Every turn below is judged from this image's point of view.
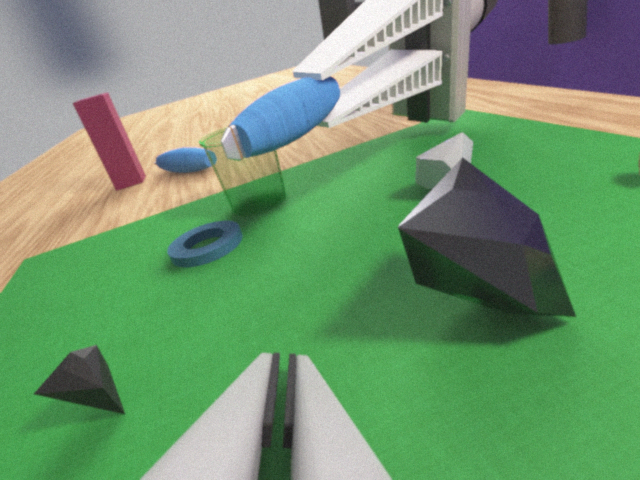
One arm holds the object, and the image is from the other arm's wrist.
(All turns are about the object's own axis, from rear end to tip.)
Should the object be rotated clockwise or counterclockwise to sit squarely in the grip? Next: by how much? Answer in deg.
Clockwise, 9 deg
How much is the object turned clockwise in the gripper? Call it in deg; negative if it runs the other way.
-9
